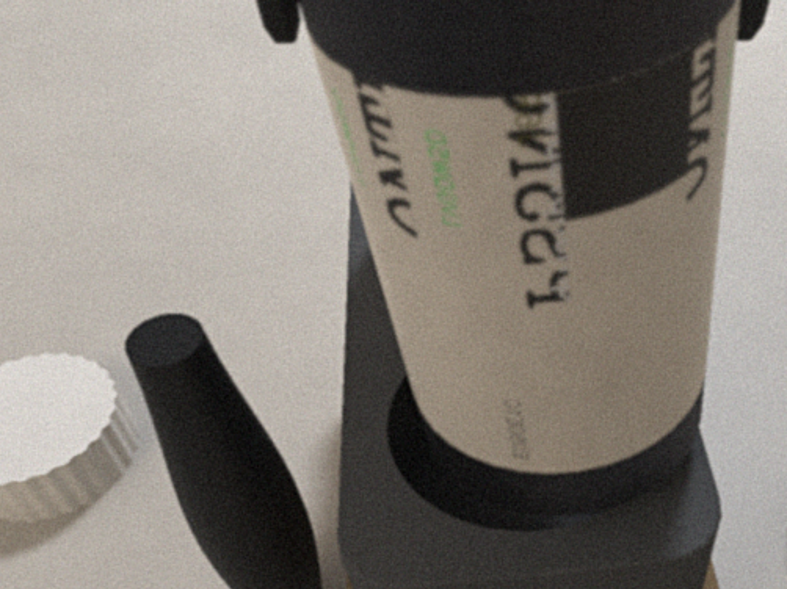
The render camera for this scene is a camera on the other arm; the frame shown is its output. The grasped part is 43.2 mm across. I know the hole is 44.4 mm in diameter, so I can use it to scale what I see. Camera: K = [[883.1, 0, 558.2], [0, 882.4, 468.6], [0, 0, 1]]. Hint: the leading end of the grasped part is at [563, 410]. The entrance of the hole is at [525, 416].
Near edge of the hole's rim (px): [525, 531]
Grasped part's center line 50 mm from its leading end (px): [534, 118]
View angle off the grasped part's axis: 41°
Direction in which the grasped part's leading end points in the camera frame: [0.07, 0.61, 0.79]
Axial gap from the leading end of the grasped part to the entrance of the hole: 2.8 mm
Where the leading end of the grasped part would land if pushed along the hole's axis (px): [563, 421]

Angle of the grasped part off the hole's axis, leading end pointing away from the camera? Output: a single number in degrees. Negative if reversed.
0

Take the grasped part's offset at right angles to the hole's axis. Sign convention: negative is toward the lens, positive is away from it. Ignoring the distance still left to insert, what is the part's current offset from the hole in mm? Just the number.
-1.2

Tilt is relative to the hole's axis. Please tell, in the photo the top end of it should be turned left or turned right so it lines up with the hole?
right
